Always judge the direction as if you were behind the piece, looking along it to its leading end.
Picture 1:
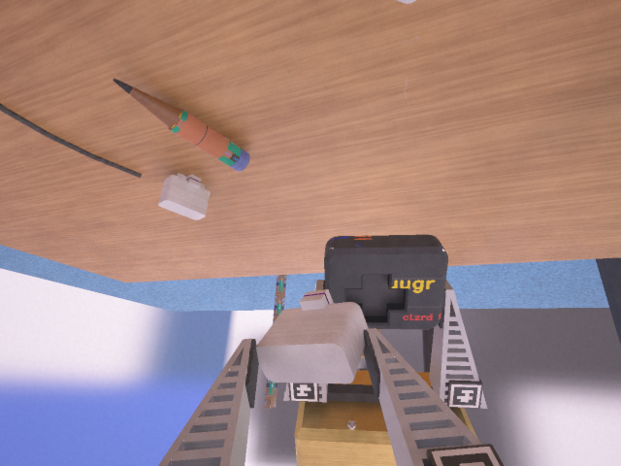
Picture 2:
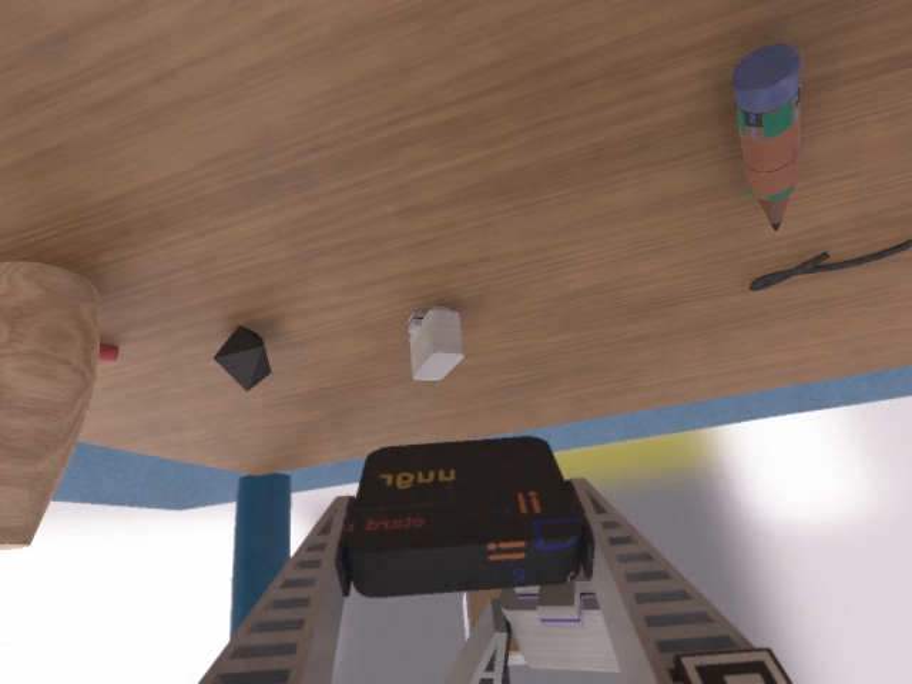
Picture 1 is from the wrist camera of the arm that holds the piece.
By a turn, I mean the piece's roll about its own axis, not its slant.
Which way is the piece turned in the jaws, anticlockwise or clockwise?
anticlockwise

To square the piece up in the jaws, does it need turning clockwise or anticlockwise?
clockwise
